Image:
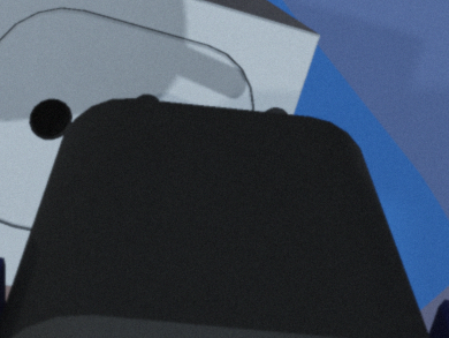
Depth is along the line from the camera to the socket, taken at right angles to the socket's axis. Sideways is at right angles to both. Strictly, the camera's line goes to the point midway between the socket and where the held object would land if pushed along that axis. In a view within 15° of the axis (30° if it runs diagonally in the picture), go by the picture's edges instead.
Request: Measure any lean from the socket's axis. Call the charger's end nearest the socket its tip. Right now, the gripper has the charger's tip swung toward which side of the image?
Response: Right
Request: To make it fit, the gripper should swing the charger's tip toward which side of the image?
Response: Left
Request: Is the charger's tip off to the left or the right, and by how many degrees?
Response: The right, 15°
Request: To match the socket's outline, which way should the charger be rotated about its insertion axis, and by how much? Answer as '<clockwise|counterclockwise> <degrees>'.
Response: clockwise 13
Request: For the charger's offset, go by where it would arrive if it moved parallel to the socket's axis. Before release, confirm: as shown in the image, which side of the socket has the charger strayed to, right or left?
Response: Right
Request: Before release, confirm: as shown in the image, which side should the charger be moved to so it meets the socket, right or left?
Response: Left
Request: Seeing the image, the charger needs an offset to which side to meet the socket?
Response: The left
